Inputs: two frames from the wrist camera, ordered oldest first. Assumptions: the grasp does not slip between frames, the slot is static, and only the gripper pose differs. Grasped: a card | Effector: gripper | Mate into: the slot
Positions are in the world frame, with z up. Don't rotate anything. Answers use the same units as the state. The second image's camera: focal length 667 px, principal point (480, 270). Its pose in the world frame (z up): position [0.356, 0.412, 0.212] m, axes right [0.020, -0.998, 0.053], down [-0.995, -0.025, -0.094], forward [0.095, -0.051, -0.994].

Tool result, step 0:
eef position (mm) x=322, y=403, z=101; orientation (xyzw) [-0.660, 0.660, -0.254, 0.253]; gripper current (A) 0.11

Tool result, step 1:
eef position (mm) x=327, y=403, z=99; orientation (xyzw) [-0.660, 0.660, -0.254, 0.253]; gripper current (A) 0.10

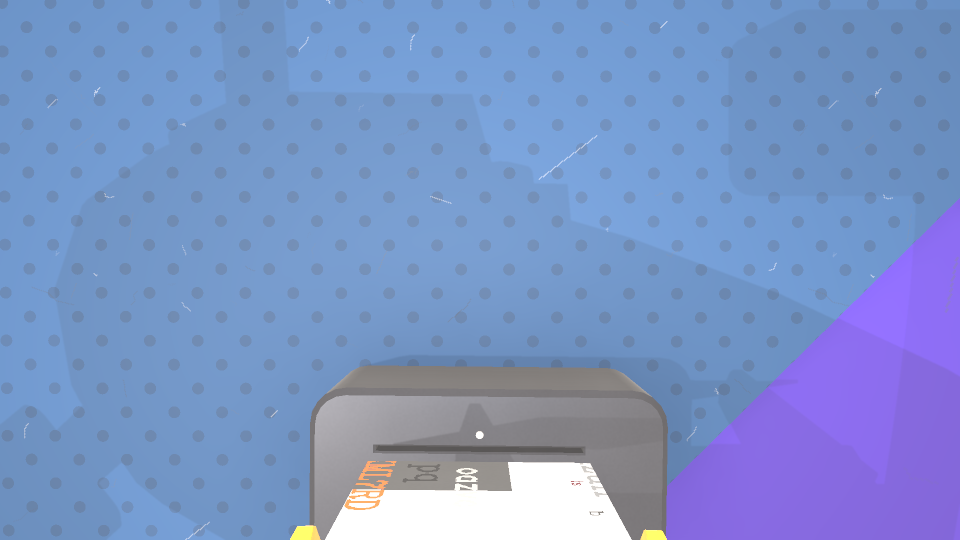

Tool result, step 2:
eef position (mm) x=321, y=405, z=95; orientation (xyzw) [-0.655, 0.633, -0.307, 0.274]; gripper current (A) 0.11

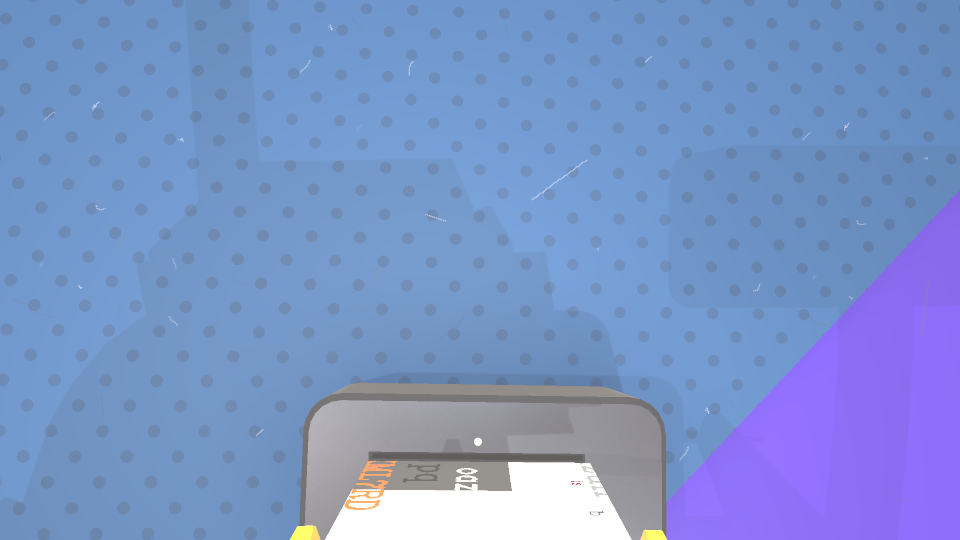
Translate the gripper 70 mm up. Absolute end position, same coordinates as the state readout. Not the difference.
x=321, y=405, z=165
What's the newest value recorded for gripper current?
0.11 A
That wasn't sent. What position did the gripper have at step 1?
x=327, y=403, z=99
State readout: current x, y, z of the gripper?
x=321, y=405, z=95
